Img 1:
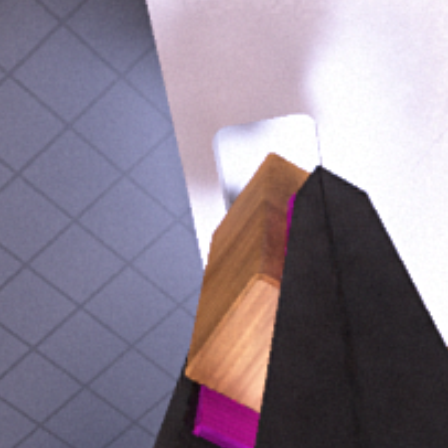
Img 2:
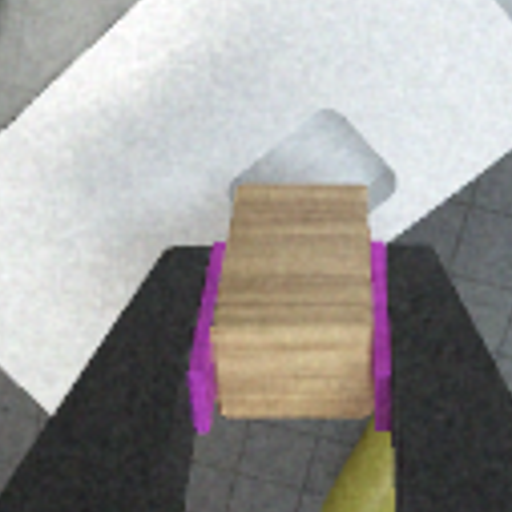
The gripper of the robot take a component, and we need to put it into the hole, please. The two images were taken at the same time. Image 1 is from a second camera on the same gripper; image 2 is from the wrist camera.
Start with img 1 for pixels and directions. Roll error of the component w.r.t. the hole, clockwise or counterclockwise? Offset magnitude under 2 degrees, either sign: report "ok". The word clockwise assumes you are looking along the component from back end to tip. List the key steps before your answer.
Across its tip, its midline runs from (242, 194) to (308, 231)
Matched to the hole, that would run from (237, 217) to (313, 208)
So it's rolled about 40° clockwise
Answer: Clockwise
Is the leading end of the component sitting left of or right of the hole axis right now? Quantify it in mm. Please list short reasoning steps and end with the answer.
Tip at (275, 213), hole at (273, 182)
Gap along the axis ≈ 11.0 mm
Pushed straight in, it lands at (271, 180)
Its miss has a component of 1.6 px left
Scale that way ≈ 6.5 px/mm
Offset = 1.6 / 6.5 = 0.2 mm
Answer: Left, 0.2 mm
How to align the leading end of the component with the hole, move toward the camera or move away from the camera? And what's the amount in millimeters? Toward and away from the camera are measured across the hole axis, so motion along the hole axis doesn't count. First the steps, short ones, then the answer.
Img 1: tip at (275, 213), hole at (273, 182)
Img 2: tip at (303, 223), hole at (312, 188)
Let g be the gap along the axis, d the offset away from img 1's camera, and s the offset to the right in img 1
s ≈ -0.2 mm
In img 1 it looks 4.5 mm out along the axis: 0.44 g + 0.9 d = 4.5
In img 2 it looks 4.8 mm out along the axis: 0.4 g - 0.72 d - 0.56 s = 4.8
Solving: g = 11.0 mm, d = -0.4 mm
Answer: Away, 0.4 mm
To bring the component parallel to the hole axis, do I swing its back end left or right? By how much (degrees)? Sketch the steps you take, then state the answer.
Tip at (275, 213)
30 mm back along its center line: (265, 334)
If it were straight, that would be at (290, 330)
The difference has a component of 25.4 px left
At about 8.48 px/mm, that's 25.4 / 8.48 = 3.0 mm
Its back end leans asin(3.0 / 30) = 6° that way, so its tip points right
Answer: Right, 6 degrees
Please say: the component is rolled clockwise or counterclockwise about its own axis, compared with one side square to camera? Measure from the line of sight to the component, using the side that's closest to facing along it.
Clockwise
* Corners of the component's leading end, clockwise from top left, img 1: (271, 152), (338, 190), (279, 270), (214, 235)
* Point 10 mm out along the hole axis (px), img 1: (277, 212)
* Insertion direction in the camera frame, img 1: [-0.13, -0.44, 0.89]
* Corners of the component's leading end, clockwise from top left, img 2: (239, 186), (364, 184), (364, 259), (244, 260)
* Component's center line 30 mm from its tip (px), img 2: (294, 358)
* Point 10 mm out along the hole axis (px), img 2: (304, 217)
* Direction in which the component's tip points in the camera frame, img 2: [-0.03, -0.45, 0.89]
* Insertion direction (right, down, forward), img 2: [0.04, -0.38, 0.92]
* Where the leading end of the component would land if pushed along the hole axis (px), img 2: (311, 190)
